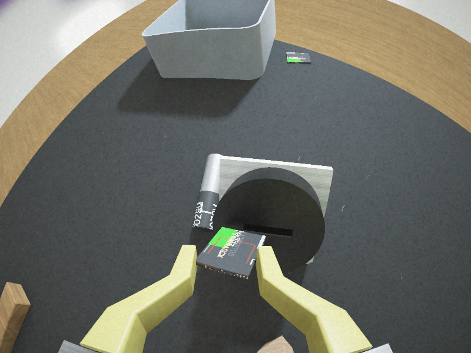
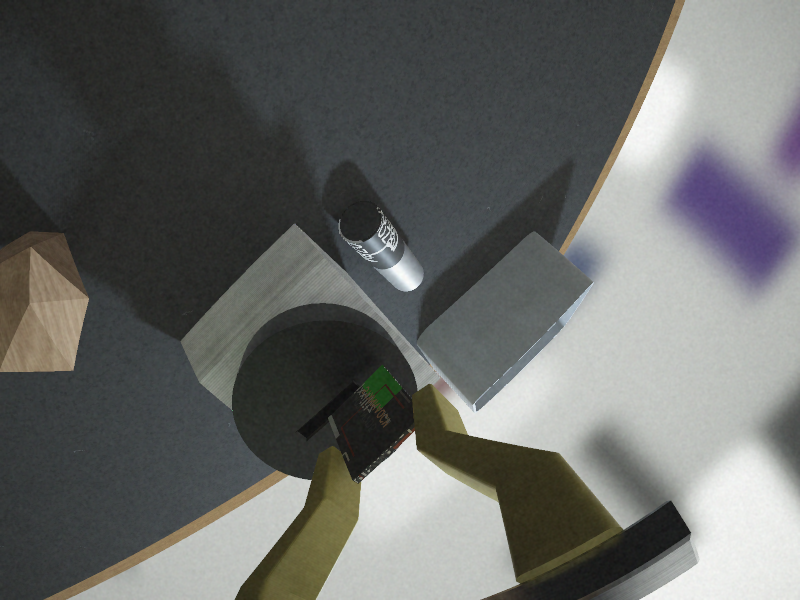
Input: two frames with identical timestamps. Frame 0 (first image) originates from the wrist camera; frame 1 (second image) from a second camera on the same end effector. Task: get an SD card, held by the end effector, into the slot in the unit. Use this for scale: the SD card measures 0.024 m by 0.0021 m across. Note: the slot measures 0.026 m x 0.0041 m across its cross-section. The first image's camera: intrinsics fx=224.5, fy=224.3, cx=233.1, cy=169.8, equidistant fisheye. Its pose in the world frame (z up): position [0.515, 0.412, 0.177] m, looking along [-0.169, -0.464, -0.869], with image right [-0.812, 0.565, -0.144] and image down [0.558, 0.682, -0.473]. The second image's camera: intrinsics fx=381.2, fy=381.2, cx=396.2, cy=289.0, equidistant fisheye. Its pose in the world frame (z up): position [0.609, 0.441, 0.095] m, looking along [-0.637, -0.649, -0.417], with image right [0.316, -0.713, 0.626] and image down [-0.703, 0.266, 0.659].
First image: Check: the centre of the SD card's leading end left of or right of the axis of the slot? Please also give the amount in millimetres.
left, 12 mm

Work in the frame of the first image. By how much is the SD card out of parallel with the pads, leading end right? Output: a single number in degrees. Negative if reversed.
20.5

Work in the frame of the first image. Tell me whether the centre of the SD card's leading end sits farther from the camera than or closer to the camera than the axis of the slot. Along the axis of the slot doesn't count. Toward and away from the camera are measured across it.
farther

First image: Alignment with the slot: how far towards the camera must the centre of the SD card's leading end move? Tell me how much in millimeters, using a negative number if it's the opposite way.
3

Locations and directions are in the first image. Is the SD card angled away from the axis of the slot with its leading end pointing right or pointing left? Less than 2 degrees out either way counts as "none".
right

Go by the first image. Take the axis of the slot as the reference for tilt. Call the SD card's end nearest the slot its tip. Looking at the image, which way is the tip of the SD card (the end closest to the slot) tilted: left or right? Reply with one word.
right
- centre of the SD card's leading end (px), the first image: [243, 232]
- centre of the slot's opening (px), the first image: [267, 230]
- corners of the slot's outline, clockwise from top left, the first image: [244, 224], [292, 230], [291, 236], [243, 230]
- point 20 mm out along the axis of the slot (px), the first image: [262, 253]
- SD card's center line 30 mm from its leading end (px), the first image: [222, 267]
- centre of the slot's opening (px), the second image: [329, 412]
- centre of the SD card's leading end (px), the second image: [356, 393]
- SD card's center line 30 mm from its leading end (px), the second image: [387, 445]
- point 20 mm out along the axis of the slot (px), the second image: [335, 448]
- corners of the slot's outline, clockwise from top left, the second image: [297, 432], [353, 383], [362, 390], [306, 439]
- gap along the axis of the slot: 4 mm
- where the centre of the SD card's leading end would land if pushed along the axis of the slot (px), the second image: [354, 387]
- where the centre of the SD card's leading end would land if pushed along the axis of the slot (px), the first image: [245, 228]
